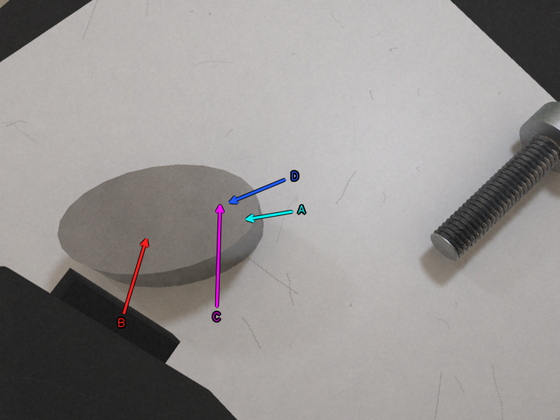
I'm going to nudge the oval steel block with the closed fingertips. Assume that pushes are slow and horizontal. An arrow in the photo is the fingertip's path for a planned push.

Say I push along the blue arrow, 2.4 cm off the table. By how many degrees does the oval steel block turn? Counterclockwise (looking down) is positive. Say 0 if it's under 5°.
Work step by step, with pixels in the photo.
The push goes from (284, 179) to (230, 202).
In the photo, it goes mostly left.
The center of mass is at (168, 228).
The push's line passes through the center of mass.
Pushing left, through the center of mass, slides it with almost no turn.
Answer: 0
